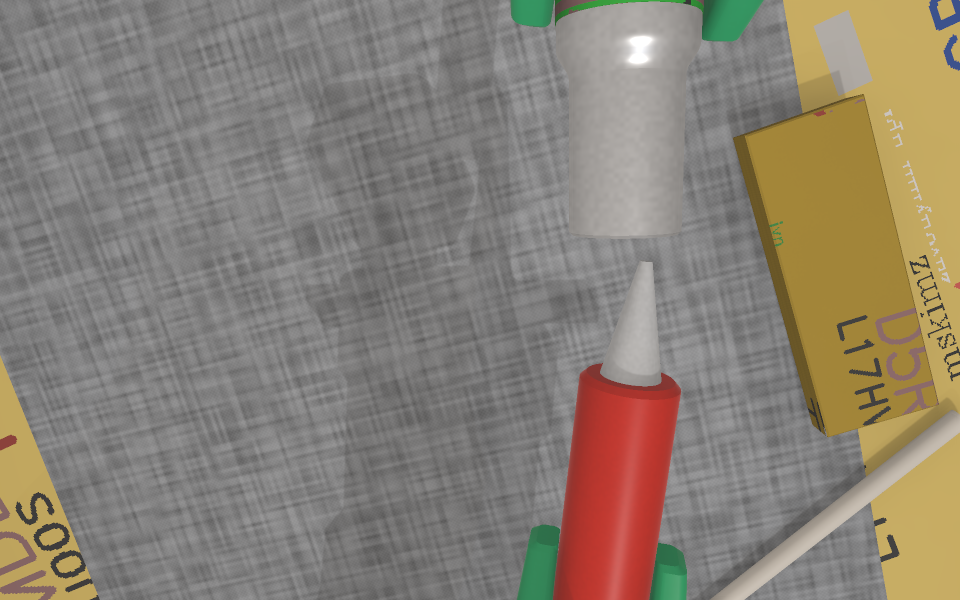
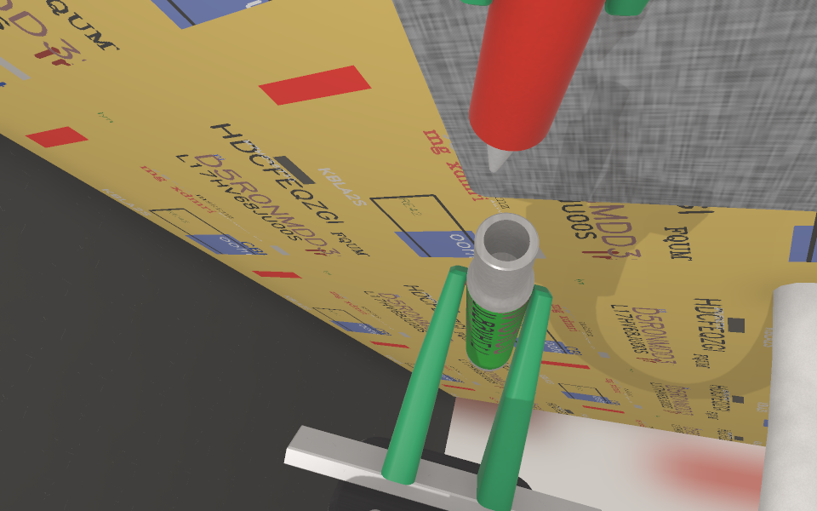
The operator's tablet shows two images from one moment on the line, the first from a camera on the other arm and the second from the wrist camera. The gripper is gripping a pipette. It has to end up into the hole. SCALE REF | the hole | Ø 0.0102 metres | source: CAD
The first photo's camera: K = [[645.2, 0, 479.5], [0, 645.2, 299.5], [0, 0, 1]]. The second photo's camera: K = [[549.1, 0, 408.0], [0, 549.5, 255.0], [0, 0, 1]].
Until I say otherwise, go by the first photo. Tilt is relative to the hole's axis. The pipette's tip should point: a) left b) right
a
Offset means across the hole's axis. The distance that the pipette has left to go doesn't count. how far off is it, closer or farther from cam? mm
farther, 15 mm
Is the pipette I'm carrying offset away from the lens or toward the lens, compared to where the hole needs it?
It's offset away from the lens.
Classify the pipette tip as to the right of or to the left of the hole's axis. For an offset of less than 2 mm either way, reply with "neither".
right
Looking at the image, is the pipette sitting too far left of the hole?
No
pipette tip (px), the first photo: (646,261)
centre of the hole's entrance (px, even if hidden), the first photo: (624,233)
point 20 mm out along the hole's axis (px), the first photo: (622,380)
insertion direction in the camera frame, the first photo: [-0.03, -0.98, -0.19]
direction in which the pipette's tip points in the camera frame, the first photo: [0.09, -0.98, -0.19]
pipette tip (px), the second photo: (493,168)
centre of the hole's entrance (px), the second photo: (506,240)
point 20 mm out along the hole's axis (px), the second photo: (514,196)
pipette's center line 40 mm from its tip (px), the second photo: (534,36)
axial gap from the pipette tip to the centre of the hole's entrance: 6 mm
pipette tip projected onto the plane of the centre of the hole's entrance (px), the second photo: (492,181)
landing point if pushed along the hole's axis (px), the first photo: (646,224)
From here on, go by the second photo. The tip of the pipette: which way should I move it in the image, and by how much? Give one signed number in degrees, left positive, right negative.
-6°
